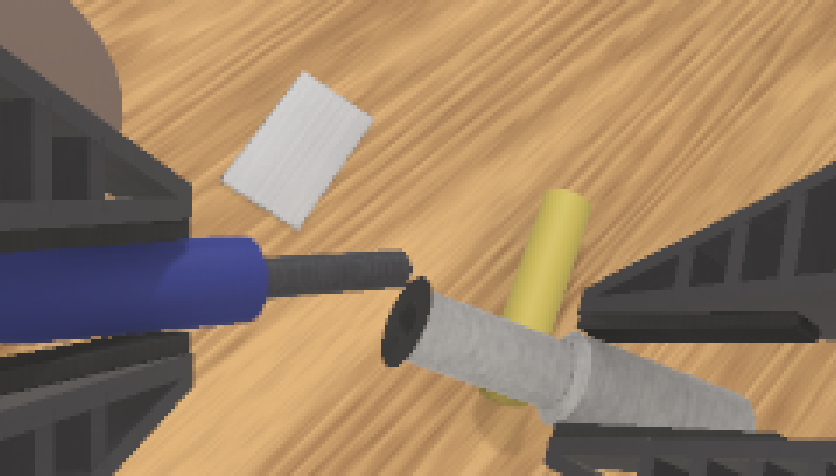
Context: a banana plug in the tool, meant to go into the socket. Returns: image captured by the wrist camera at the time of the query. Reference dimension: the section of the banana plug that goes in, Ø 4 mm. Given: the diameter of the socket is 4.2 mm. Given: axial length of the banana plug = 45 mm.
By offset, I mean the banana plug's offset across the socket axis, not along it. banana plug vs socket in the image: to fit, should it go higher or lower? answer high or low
low

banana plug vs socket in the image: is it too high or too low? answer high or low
high

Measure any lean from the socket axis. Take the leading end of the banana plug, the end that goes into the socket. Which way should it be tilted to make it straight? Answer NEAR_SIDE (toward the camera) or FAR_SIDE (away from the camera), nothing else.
NEAR_SIDE

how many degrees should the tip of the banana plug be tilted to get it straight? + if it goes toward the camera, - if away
+16.7°

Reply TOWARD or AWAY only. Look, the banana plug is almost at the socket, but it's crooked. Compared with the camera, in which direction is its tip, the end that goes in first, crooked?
AWAY

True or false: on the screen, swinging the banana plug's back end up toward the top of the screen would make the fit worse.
False
